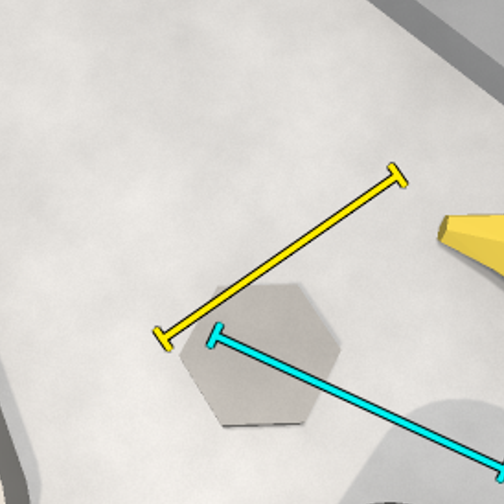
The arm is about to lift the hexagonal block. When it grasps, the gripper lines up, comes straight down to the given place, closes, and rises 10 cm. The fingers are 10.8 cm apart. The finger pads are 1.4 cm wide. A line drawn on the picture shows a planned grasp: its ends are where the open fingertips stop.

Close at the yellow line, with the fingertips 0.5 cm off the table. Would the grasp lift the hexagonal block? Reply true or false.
false
